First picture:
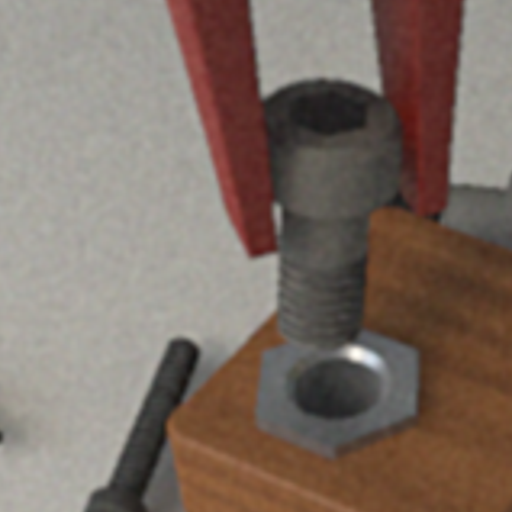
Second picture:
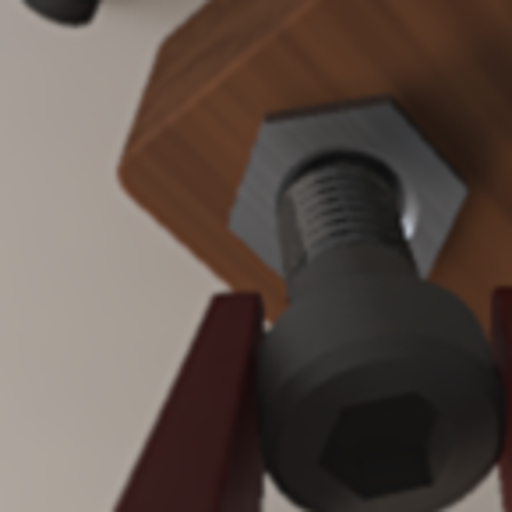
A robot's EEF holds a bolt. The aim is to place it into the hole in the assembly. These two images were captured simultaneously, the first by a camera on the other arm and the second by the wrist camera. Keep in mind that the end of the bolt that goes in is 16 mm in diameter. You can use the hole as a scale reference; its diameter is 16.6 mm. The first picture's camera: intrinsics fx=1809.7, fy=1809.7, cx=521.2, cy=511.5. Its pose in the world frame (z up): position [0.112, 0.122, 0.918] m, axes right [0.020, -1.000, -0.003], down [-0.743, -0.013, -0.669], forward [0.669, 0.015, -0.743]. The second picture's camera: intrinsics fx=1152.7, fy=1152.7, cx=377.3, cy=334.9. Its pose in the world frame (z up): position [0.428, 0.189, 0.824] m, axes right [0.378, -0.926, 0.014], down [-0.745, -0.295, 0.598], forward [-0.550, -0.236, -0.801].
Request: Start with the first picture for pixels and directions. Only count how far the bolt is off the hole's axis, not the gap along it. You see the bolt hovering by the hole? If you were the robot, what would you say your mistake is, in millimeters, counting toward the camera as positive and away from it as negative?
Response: -4.5 mm

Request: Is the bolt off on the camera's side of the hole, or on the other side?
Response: the other side

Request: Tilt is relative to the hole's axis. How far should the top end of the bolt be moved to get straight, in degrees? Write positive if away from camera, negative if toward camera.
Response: -2°

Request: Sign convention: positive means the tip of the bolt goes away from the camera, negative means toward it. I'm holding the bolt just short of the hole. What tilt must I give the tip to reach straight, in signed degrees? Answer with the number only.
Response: 2

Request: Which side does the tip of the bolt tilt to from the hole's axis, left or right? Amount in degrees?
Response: left, 7 deg

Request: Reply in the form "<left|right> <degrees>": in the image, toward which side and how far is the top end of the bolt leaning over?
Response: right 7
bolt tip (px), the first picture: [320, 325]
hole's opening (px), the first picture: [337, 382]
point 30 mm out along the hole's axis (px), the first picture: [324, 256]
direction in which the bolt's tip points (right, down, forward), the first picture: [-0.11, 0.71, 0.70]
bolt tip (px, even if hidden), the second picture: [338, 217]
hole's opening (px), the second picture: [346, 209]
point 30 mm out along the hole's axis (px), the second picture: [344, 340]
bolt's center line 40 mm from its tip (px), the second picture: [382, 416]
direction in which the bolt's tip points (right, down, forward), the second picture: [-0.14, -0.58, 0.80]
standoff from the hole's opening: 10.3 mm
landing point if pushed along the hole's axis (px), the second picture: [339, 177]
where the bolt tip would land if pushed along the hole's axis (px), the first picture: [325, 366]
